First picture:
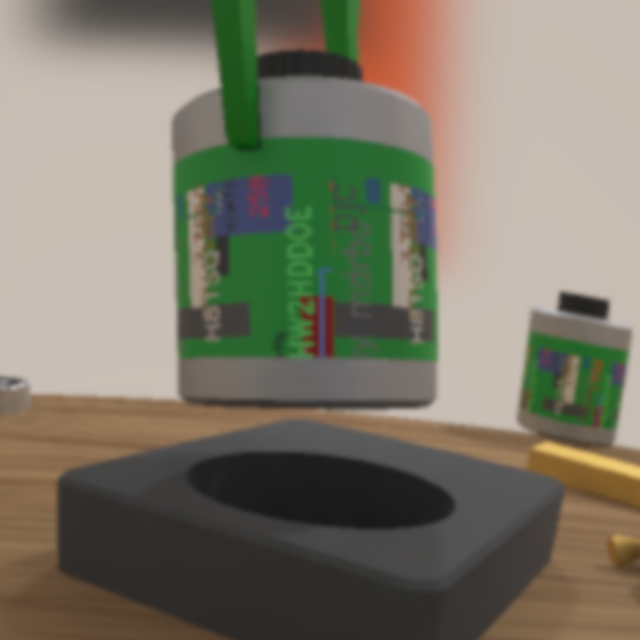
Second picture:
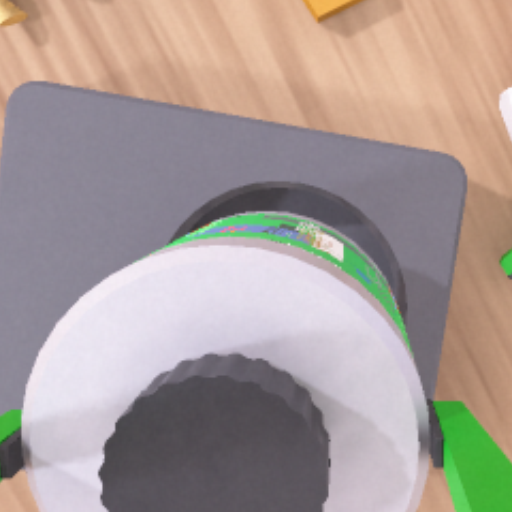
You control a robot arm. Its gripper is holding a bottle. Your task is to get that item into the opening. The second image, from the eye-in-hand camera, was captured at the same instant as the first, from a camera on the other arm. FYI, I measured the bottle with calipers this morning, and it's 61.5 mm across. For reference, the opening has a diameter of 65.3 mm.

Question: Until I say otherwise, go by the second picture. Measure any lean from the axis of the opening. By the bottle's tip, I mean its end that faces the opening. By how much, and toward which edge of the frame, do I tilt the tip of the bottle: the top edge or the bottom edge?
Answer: 7° toward the bottom edge
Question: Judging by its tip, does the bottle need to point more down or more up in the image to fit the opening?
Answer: down
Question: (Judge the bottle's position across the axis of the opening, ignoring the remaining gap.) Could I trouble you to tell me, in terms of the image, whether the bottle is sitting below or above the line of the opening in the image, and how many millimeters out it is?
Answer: Below, 6.4 mm
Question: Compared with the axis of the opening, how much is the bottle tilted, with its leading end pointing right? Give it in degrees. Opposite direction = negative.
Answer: 4
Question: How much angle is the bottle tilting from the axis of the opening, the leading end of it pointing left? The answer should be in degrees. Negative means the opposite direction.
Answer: -4
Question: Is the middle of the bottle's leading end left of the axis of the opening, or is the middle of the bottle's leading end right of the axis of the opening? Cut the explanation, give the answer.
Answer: left
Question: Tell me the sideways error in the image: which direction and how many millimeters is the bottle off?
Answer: Left, 2.2 mm
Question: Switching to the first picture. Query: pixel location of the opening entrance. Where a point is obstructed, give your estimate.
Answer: (321, 484)
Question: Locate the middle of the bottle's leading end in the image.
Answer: (307, 402)
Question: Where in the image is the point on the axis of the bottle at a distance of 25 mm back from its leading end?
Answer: (306, 298)
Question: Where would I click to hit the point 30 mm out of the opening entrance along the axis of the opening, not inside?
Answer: (334, 360)
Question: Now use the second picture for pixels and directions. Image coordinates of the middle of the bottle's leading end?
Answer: (271, 342)
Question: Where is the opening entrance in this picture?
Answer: (281, 309)
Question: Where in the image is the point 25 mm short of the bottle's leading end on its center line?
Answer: (260, 370)
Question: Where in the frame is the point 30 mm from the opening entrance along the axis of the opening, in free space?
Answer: (280, 319)
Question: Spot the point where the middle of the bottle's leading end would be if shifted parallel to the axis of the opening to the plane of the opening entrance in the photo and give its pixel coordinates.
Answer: (273, 334)
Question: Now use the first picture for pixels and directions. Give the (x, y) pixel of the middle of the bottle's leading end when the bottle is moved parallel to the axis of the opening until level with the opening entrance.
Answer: (300, 477)
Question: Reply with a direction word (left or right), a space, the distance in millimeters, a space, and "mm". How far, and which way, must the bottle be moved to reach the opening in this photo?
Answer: right 5.3 mm
